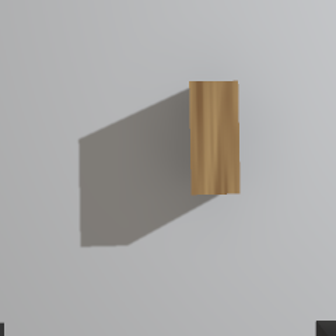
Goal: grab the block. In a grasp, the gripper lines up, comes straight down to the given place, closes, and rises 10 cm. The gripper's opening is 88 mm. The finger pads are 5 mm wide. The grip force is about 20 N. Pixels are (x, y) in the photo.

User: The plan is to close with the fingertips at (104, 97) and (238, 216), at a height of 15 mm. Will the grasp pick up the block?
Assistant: No
